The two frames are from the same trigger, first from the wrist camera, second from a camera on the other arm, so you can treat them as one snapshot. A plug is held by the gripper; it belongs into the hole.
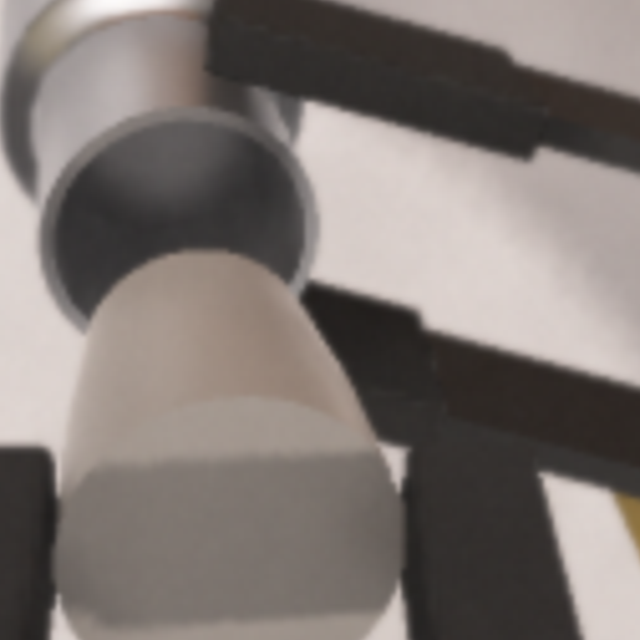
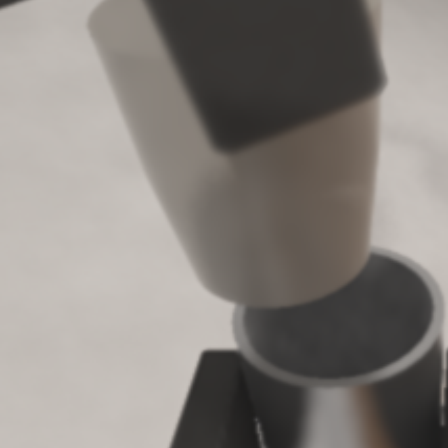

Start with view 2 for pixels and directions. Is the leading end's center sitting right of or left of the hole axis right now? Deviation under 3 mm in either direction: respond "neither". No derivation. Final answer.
left
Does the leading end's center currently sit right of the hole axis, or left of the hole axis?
left
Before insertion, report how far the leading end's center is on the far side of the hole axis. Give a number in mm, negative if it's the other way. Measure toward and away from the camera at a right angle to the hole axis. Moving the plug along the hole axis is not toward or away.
-1
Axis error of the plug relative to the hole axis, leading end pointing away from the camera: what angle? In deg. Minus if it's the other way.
-1
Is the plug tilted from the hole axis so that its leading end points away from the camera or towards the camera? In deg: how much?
towards, 1°
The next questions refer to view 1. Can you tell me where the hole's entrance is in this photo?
[181, 238]
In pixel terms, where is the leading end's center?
[197, 353]
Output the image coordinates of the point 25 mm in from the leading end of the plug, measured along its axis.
[229, 536]
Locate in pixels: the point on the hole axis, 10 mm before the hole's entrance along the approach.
[192, 289]
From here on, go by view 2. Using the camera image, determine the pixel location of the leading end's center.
[282, 249]
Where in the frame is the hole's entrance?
[338, 308]
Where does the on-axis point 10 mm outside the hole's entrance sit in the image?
[330, 246]
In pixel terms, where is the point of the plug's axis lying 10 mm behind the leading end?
[267, 172]
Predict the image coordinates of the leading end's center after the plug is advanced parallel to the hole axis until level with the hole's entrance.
[295, 320]
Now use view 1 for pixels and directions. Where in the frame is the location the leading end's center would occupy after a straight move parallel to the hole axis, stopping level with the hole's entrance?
[184, 291]
